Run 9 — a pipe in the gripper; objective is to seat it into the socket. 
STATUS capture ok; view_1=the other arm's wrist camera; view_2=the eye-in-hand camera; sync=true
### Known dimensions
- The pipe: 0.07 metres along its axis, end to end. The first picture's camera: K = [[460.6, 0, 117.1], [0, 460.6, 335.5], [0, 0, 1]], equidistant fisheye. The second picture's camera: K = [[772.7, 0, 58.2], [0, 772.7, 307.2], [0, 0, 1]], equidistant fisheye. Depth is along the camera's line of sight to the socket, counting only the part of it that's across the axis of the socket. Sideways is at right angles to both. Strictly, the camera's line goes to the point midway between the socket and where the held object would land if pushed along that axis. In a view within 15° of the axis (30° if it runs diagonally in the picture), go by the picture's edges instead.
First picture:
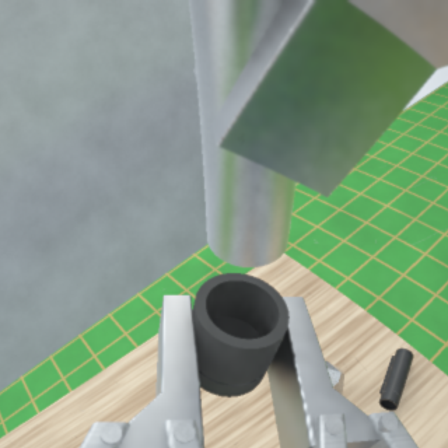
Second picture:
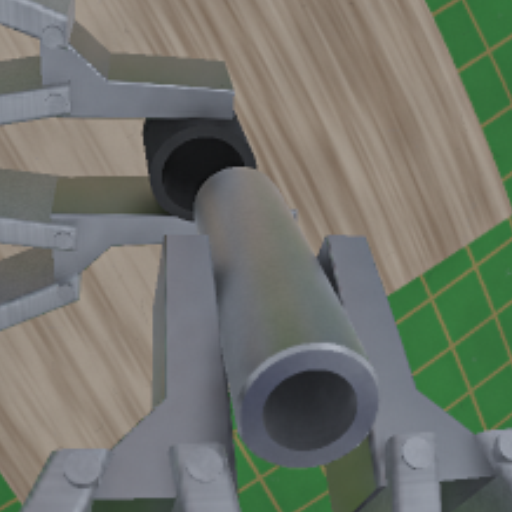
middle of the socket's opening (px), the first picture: (242, 308)
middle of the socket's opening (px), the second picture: (203, 175)
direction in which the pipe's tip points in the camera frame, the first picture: [0.17, 0.54, 0.82]
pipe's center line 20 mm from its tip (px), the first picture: (250, 163)
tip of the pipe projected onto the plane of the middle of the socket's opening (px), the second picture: (223, 166)
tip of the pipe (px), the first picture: (247, 236)
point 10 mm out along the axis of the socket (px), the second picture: (210, 197)
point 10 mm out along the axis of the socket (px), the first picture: (251, 280)
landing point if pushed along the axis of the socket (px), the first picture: (231, 295)
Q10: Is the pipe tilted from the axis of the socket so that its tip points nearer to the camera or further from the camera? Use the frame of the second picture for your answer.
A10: further
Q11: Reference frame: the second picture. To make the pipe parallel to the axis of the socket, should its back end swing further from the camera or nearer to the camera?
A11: further
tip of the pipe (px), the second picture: (238, 210)
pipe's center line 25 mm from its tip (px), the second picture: (257, 259)
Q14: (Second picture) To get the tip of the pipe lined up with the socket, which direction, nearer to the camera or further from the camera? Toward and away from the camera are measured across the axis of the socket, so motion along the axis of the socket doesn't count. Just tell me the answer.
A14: further
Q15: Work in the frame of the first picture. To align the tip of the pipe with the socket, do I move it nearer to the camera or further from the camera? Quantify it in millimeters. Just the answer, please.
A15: nearer, 3.1 mm
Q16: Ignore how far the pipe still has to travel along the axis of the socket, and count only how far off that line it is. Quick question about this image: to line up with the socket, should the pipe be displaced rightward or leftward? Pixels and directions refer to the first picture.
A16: It should be displaced rightward.
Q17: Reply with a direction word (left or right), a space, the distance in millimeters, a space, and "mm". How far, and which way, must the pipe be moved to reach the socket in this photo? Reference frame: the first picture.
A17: right 3.7 mm
